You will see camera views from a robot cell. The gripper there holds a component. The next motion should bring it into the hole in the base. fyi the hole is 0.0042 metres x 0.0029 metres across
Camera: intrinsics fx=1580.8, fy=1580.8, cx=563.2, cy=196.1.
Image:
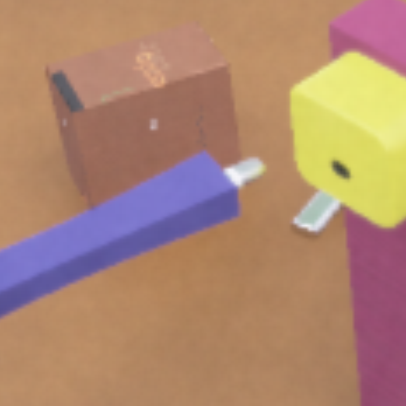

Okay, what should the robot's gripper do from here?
Tilt the component's rear end 9° down in the image and 8° toward the camera, pivoting on its tip. Roll it 3° counterclockwise, as seen from its rear end. Shift the component 7.2 mm down in the image and 7.0 mm toward the camera. Then slide it straight in.

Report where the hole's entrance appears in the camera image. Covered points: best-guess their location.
[340, 169]

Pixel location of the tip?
[261, 166]

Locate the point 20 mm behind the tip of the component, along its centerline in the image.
[141, 220]

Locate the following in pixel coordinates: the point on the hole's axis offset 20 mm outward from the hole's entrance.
[241, 238]

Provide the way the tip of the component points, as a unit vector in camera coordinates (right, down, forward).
[0.78, -0.40, 0.49]

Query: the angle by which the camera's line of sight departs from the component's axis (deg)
70

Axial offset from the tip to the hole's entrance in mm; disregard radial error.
6.9 mm

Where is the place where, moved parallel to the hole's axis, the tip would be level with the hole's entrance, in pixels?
[293, 144]

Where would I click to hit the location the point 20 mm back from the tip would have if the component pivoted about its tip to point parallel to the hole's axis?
[158, 234]

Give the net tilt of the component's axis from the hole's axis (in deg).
12
